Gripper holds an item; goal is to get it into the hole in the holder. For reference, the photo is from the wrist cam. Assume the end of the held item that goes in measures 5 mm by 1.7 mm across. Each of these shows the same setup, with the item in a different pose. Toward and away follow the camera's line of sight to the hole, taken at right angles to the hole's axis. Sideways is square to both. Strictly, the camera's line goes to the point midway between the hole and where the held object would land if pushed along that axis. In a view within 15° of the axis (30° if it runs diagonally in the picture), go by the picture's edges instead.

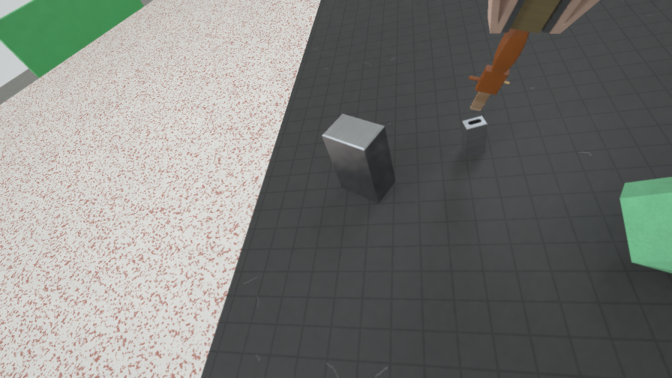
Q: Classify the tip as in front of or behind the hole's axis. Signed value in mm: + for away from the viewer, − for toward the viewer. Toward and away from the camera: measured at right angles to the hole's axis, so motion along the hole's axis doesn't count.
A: 0.0
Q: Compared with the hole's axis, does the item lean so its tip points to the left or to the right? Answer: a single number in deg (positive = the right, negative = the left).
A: -16

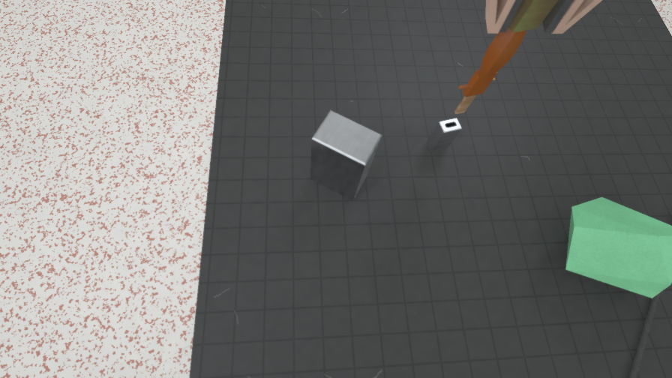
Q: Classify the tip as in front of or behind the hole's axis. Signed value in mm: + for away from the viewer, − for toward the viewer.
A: -0.2
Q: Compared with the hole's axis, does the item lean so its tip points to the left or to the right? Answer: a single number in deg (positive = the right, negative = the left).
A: 0

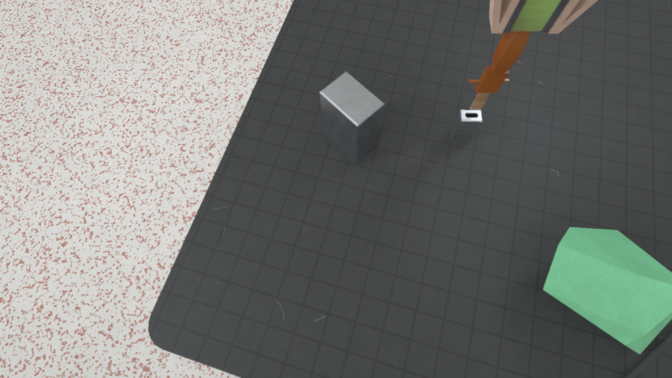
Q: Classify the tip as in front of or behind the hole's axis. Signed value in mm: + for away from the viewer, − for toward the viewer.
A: 0.0
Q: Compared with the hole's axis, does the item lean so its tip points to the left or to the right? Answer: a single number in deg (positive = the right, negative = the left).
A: 0

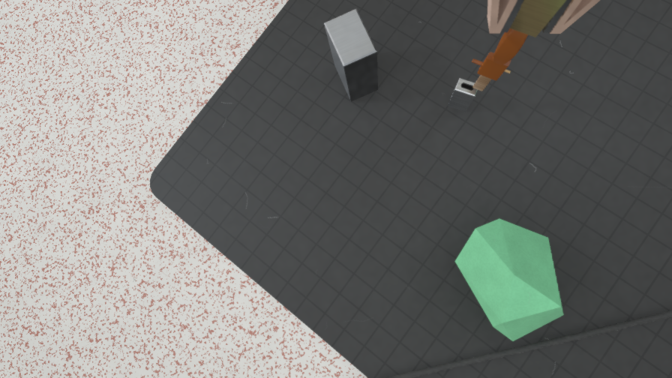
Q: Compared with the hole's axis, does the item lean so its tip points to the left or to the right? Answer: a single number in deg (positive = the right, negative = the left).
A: -3

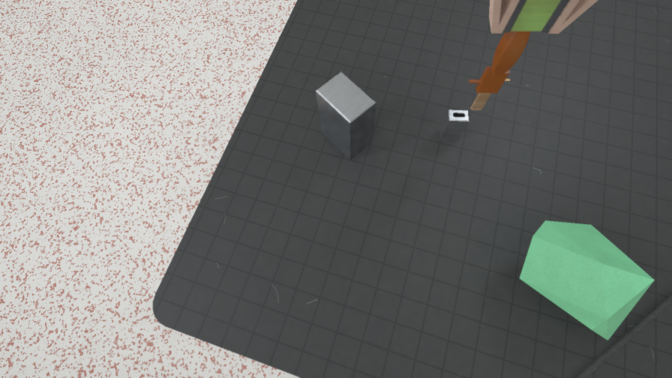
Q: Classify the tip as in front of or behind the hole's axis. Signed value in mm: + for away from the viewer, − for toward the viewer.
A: -3.7
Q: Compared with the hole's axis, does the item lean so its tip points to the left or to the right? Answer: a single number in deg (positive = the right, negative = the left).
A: 0
